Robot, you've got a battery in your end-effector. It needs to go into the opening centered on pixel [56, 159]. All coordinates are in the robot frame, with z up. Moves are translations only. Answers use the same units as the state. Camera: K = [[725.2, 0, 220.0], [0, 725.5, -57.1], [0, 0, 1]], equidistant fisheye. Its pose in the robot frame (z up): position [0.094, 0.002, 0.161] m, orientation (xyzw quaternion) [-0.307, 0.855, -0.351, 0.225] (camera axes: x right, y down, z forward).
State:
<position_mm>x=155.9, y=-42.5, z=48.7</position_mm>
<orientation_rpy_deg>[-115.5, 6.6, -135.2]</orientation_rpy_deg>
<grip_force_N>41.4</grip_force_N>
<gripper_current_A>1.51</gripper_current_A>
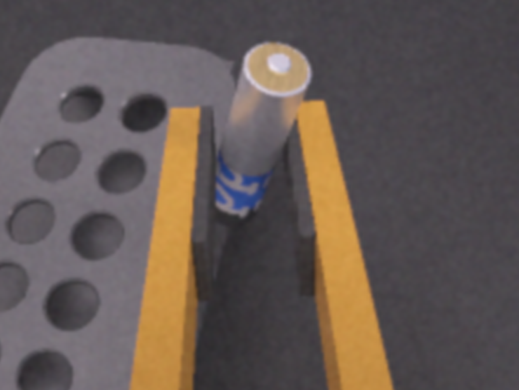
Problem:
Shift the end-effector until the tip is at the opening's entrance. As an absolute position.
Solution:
x=199.5, y=-26.7, z=41.0

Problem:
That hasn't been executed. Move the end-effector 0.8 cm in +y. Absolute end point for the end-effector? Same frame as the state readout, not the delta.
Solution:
x=155.9, y=-34.5, z=48.7
